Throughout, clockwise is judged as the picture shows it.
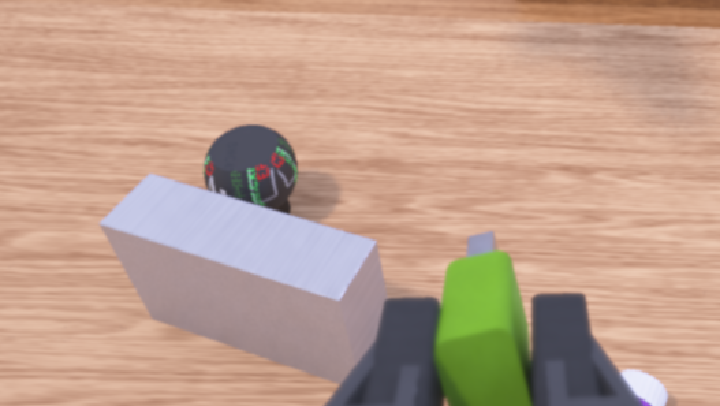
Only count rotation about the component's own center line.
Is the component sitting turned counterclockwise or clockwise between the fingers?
Counterclockwise
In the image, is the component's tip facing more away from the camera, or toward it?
Away
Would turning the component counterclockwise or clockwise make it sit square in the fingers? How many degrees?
Clockwise, 13°
